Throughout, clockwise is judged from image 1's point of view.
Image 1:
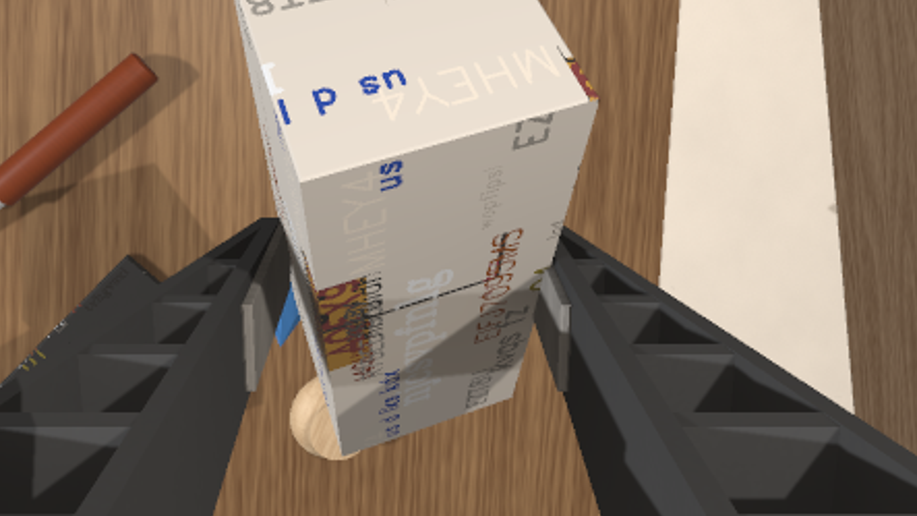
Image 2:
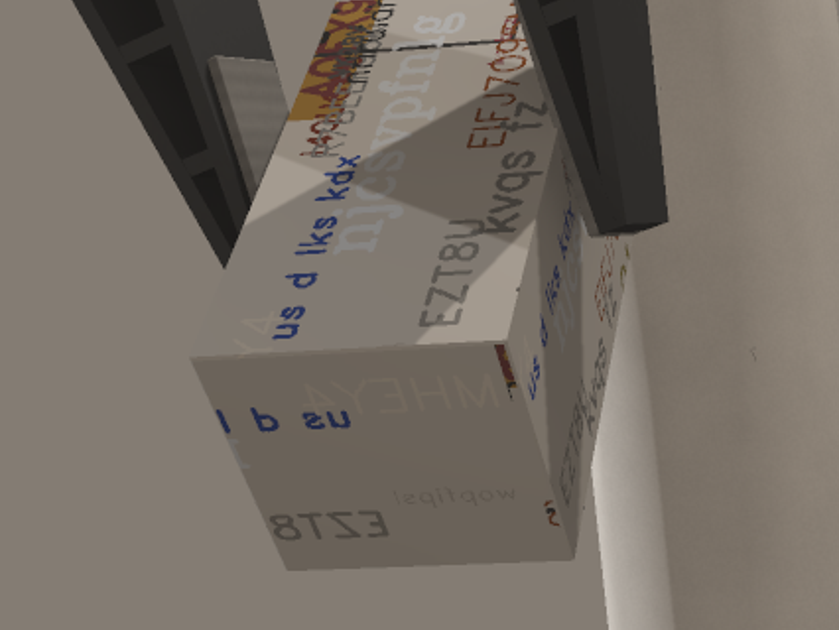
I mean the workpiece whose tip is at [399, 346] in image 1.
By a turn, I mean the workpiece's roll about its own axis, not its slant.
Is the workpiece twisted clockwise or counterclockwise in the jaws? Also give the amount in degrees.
counterclockwise, 19°

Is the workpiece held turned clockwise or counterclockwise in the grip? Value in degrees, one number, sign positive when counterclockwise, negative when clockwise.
19
